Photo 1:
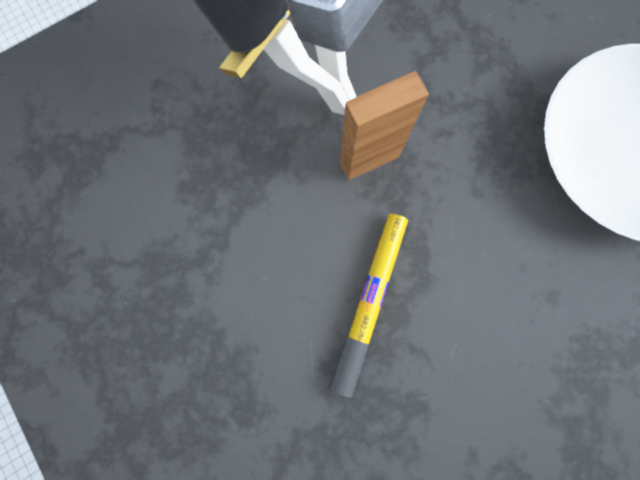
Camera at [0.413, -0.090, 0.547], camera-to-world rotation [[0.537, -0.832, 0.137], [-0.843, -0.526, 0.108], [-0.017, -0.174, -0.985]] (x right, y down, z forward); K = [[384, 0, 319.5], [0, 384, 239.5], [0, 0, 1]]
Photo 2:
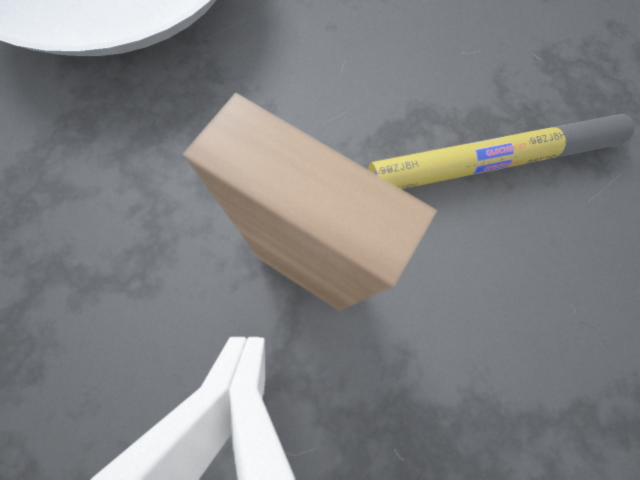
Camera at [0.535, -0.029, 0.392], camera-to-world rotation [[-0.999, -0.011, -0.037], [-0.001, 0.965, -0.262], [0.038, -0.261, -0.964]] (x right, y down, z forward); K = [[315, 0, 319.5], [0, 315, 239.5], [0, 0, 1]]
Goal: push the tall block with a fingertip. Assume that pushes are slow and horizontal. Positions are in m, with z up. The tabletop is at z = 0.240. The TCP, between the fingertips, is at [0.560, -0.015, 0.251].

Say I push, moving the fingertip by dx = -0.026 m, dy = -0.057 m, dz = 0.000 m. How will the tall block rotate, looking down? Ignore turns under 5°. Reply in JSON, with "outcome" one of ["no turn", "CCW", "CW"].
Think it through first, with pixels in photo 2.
The push goes from [247, 358] to [310, 230].
In photo 2, it goes mostly up.
The center of mass is at [308, 245]. Projected to the push's height, it's at [307, 265].
The push's line passes left of the center of mass.
Pushing up, left of the center of mass, turns it clockwise.
Answer: {"outcome": "CW"}
